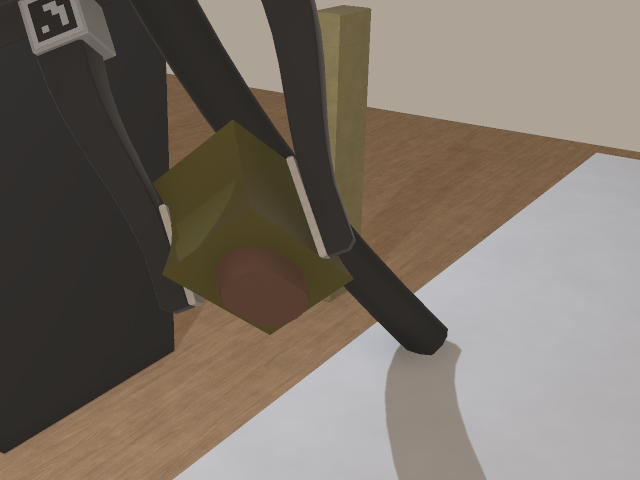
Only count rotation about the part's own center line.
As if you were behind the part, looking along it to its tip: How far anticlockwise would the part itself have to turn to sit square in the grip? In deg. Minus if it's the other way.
21
